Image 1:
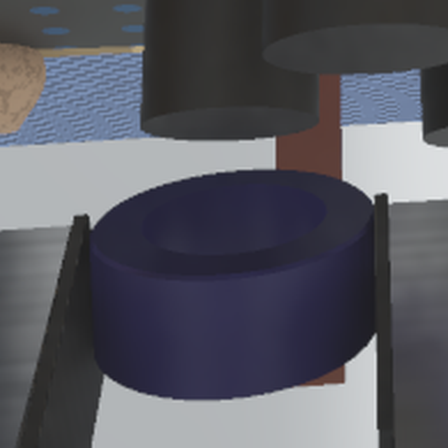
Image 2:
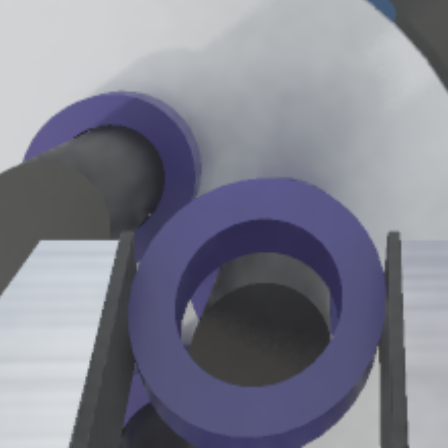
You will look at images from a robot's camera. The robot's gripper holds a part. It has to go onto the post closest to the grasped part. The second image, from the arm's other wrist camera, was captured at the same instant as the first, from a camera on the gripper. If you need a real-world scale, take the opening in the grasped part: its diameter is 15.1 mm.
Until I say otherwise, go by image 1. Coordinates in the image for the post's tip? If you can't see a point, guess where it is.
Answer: (230, 125)

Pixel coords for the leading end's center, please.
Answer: (235, 217)

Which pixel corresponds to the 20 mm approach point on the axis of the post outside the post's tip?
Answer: (226, 391)

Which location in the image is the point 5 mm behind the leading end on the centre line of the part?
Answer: (237, 276)

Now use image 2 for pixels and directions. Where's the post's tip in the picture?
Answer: (261, 356)

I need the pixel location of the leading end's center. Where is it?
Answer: (260, 329)

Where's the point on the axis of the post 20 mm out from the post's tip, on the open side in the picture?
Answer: (250, 416)

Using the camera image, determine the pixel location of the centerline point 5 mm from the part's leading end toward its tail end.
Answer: (260, 314)

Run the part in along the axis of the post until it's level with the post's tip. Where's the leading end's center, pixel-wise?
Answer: (263, 313)

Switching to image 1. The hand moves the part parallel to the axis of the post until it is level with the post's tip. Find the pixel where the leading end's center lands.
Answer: (236, 134)

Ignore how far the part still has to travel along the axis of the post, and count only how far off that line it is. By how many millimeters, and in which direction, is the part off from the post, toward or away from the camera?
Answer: 4.1 mm away from the camera

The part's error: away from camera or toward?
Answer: Away from the camera.

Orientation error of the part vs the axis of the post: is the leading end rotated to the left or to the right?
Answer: Left

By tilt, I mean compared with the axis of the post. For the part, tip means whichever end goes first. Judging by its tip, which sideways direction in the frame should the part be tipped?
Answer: Right

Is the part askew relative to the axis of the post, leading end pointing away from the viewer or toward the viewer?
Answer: Toward

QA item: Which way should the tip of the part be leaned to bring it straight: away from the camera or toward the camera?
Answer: The tip should be leaned 28° away from the camera.

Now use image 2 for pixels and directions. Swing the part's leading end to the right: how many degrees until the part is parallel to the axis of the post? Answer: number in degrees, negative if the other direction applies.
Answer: +1
